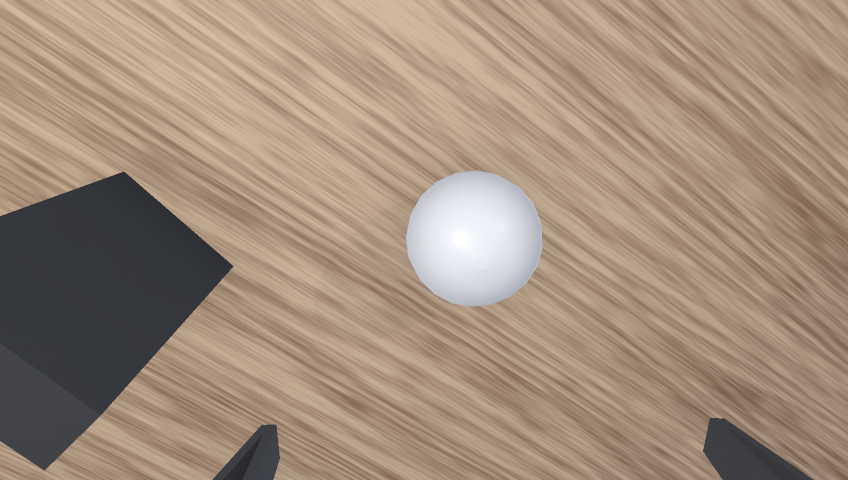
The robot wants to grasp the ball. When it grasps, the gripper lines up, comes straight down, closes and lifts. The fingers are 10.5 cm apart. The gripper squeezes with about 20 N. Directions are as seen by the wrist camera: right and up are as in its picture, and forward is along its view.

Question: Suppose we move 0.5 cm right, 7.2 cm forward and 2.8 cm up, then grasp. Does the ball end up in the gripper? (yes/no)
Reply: no

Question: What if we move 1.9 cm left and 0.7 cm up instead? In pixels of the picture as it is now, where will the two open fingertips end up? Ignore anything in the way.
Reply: (200, 412) and (630, 406)

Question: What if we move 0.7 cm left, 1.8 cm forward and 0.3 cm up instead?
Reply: (273, 406) and (647, 401)

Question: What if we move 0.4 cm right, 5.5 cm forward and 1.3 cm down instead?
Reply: (334, 418) and (634, 414)

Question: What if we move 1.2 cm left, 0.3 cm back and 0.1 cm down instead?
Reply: (224, 449) and (663, 442)

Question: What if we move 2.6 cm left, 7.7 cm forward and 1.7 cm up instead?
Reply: (267, 322) and (535, 319)

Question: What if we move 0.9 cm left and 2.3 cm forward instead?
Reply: (268, 410) and (633, 405)

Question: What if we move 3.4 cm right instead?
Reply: (418, 441) and (843, 434)
